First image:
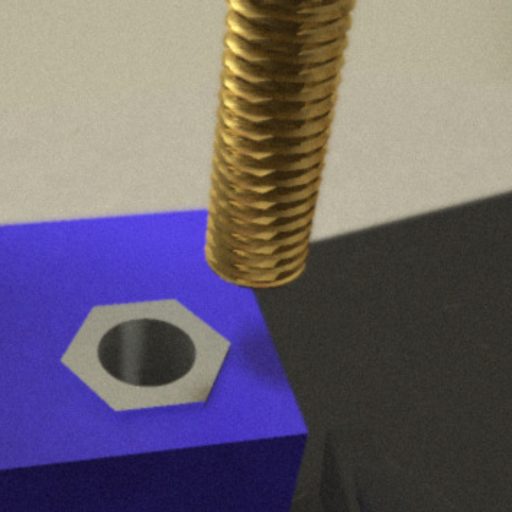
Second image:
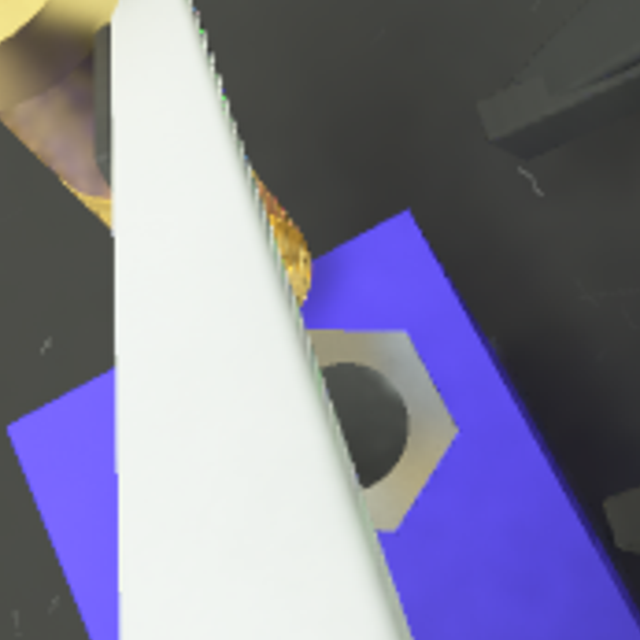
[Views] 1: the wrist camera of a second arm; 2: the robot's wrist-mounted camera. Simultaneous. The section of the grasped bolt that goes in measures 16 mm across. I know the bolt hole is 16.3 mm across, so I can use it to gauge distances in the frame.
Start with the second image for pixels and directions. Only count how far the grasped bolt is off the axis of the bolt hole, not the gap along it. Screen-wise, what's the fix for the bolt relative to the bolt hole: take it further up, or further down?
Take it further down on the screen.
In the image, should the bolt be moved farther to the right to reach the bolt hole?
Yes
